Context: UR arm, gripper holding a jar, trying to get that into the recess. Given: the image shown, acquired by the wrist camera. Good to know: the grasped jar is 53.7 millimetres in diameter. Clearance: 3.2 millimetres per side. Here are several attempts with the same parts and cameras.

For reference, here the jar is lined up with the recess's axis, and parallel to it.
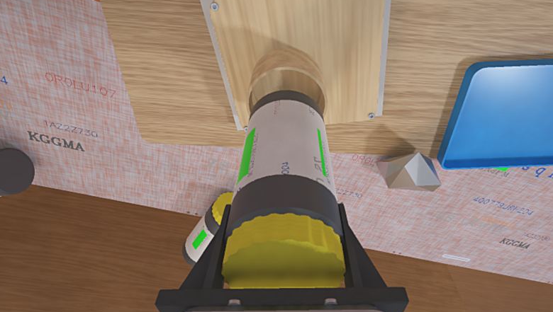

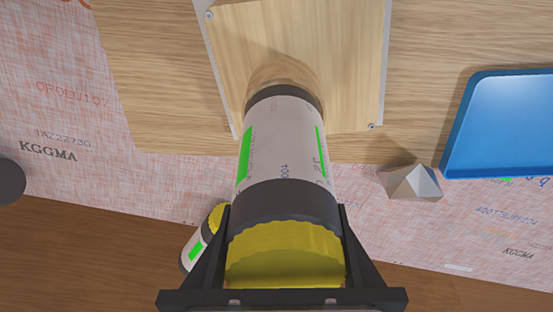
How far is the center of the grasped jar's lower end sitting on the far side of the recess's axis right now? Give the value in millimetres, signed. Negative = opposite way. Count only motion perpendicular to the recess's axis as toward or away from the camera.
-8.2

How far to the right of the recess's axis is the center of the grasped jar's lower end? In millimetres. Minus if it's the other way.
-0.7
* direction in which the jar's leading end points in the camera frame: [-0.04, -0.67, 0.74]

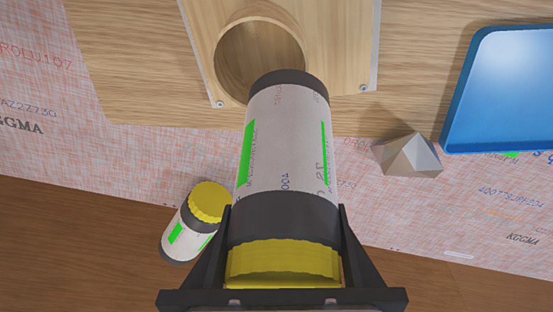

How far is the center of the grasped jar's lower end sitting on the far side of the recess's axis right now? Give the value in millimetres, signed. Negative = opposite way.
15.6

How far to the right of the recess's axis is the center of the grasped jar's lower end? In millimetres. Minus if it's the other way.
21.2
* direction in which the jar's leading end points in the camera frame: [0.01, -0.80, 0.59]

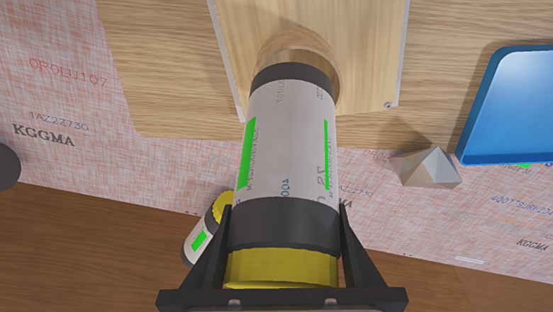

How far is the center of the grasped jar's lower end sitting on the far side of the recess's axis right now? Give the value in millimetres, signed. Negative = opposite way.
-6.9

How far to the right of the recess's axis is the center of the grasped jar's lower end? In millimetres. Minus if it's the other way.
-3.2
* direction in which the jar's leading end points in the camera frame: [0.04, -0.86, 0.51]

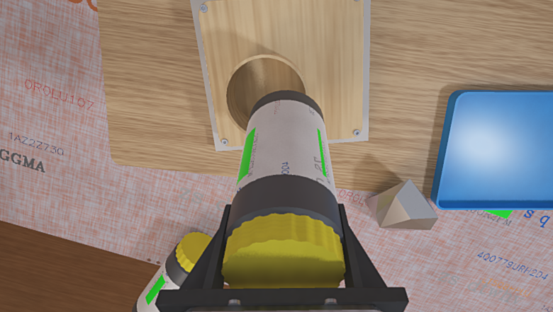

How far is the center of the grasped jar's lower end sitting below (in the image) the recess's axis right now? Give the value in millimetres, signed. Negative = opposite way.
14.3

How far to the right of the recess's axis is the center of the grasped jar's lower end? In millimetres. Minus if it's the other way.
15.3
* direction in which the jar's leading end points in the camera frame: [-0.01, -0.62, 0.78]

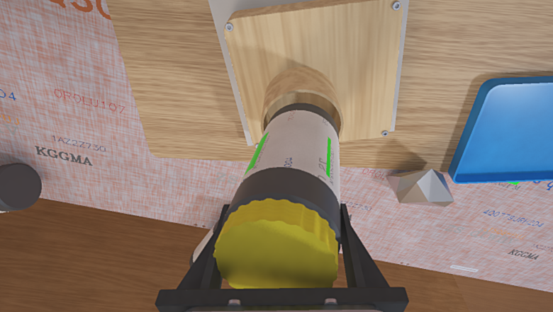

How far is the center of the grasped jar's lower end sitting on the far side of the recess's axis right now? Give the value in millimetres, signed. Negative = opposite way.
0.0

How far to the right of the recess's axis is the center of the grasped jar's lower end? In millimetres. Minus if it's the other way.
-0.2
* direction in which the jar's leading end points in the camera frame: [0.12, -0.50, 0.86]
